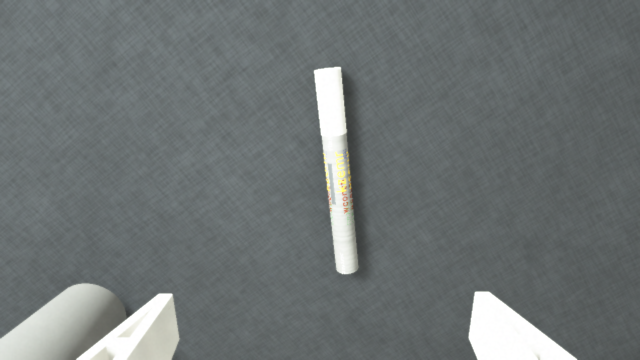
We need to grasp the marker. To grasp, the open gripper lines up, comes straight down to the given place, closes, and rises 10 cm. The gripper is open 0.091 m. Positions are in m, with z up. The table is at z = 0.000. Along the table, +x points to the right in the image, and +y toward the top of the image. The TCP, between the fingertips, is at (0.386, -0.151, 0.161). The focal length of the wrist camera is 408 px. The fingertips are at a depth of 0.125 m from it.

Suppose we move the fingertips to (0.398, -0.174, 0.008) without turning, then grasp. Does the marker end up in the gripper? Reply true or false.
true

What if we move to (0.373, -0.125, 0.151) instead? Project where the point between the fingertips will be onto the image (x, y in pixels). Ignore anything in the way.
(282, 224)

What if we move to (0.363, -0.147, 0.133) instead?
(262, 256)
